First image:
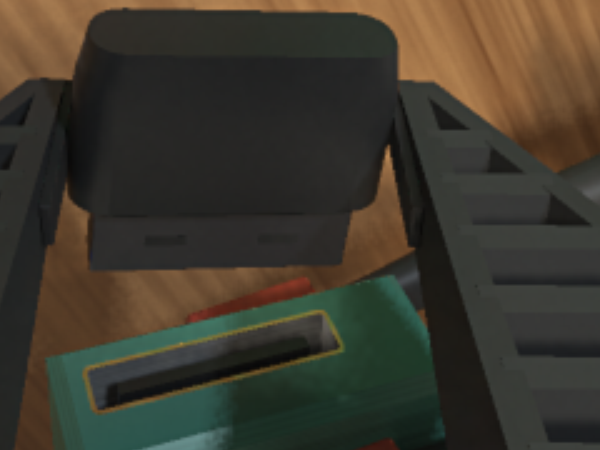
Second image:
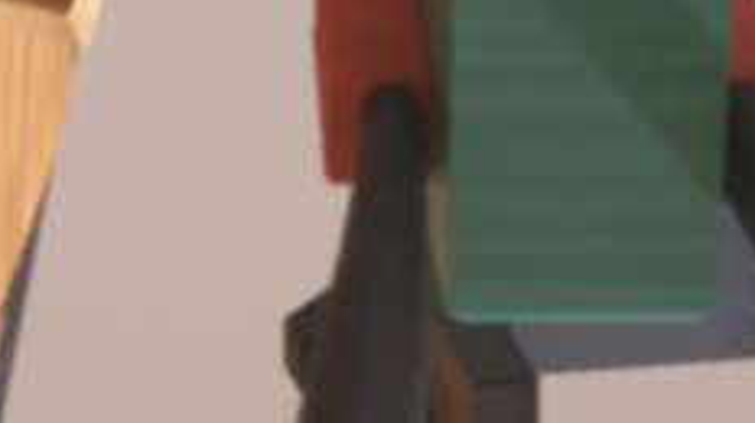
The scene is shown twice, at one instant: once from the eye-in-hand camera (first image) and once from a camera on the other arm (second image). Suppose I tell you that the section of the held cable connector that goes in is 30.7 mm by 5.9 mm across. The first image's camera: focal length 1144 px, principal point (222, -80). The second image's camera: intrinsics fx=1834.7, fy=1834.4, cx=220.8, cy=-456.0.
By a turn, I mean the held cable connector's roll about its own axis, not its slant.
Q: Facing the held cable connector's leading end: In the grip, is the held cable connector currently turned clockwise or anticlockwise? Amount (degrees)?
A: clockwise, 9.3°

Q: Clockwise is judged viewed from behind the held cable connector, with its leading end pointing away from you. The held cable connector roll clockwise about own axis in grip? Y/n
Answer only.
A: no

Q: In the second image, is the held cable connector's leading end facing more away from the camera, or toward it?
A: toward
